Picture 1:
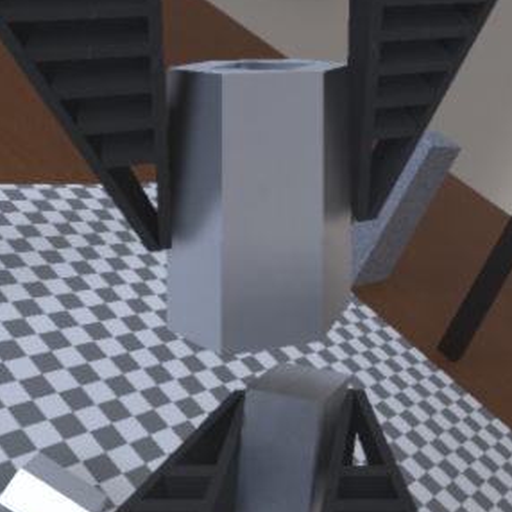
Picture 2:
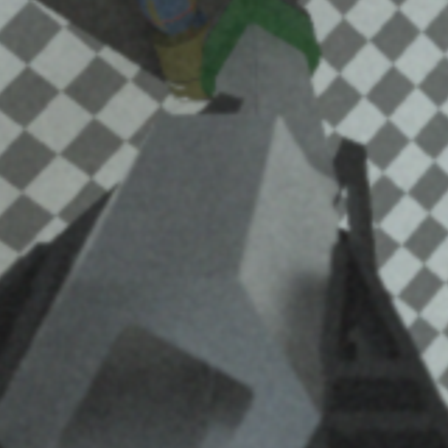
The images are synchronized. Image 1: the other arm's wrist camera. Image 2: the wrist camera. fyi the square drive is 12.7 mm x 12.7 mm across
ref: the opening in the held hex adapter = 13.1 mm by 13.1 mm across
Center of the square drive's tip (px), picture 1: (299, 380)
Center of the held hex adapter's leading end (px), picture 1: (262, 317)
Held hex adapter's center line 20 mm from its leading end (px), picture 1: (262, 191)
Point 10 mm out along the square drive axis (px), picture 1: (307, 314)
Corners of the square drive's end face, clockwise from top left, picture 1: (244, 387), (279, 361), (351, 374), (323, 402)
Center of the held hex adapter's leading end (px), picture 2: (219, 216)
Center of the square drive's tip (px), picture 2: (273, 205)
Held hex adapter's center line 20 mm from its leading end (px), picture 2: (192, 302)
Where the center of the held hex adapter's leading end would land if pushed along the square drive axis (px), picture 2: (220, 190)
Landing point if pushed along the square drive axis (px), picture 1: (255, 377)
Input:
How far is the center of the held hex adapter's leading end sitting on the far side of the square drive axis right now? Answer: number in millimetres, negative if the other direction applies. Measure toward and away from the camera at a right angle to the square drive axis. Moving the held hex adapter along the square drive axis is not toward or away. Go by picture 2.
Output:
-2.4
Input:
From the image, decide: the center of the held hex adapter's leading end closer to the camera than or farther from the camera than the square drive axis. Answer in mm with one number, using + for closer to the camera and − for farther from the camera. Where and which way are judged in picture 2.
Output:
2.4
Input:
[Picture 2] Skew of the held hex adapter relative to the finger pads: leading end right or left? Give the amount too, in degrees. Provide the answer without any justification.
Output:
3 degrees left
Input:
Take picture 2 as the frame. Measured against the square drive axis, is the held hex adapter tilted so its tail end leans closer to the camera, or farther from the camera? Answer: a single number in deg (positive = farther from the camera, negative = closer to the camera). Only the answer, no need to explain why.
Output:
5
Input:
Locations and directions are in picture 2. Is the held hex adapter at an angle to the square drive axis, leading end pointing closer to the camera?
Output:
Yes
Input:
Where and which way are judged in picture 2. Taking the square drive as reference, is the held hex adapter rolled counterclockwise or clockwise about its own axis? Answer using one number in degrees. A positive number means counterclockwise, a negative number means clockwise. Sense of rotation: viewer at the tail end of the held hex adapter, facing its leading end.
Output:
3
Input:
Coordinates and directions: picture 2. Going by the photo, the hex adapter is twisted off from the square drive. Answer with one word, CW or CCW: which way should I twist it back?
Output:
CW
